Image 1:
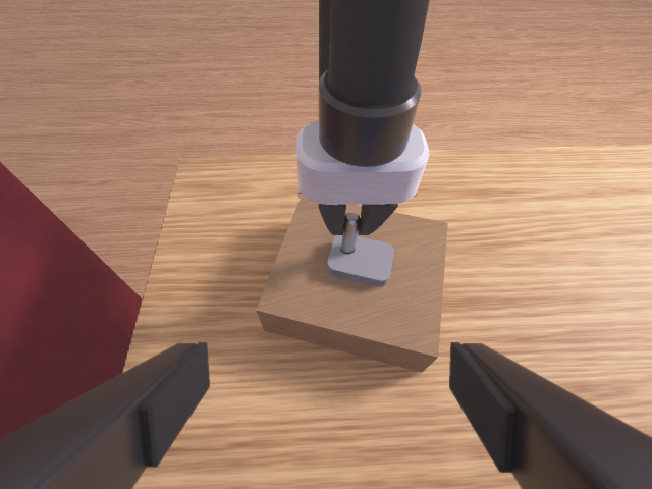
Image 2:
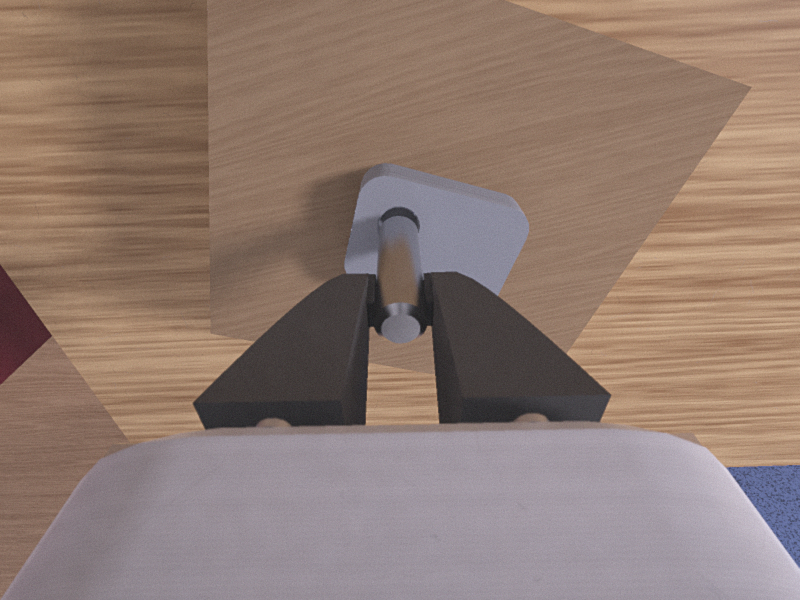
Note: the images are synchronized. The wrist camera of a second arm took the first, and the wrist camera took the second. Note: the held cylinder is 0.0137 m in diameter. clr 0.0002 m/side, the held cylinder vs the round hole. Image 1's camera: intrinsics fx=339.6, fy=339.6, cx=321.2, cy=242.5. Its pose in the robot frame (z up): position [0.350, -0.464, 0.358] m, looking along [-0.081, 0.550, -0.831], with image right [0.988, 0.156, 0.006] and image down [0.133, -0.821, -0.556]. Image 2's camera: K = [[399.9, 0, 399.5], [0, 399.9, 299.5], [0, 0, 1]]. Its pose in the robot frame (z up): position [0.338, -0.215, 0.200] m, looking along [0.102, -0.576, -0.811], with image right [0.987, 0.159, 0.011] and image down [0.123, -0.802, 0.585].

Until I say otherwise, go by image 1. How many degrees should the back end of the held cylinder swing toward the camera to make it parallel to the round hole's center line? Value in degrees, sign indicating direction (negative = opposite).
-2
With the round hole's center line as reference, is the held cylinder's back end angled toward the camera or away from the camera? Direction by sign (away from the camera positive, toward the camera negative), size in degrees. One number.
-2
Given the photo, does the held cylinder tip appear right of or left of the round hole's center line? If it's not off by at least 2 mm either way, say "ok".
ok
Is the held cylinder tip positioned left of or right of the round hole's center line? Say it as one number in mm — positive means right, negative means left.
0
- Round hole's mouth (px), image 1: [347, 248]
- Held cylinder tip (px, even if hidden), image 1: [347, 247]
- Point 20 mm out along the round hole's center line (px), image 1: [349, 236]
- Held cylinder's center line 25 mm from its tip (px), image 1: [349, 233]
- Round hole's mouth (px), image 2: [398, 226]
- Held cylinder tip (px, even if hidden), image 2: [398, 231]
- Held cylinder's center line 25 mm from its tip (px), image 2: [399, 270]
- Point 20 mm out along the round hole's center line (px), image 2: [398, 254]
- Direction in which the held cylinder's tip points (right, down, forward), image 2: [-0.01, -0.61, 0.79]
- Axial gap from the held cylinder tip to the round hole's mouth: 2 mm
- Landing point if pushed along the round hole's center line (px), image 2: [398, 228]
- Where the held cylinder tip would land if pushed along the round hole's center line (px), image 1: [347, 248]
